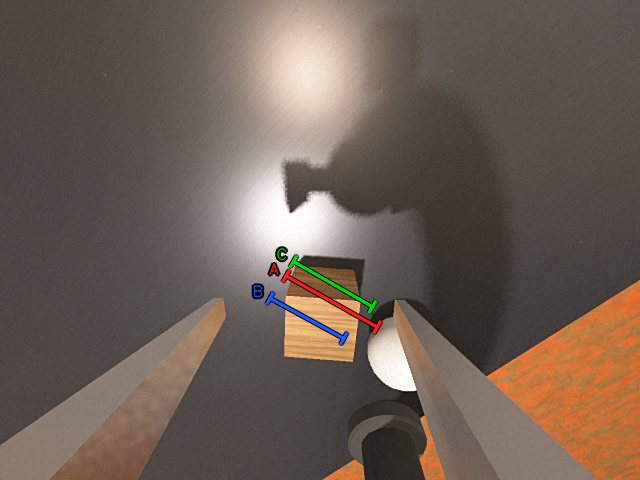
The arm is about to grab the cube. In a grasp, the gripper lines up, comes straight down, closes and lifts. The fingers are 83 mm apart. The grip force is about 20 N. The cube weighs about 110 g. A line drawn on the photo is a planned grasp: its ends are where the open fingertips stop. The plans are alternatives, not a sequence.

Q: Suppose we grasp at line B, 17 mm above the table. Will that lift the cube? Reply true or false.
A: false

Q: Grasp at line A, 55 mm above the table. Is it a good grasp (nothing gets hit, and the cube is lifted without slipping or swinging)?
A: No.
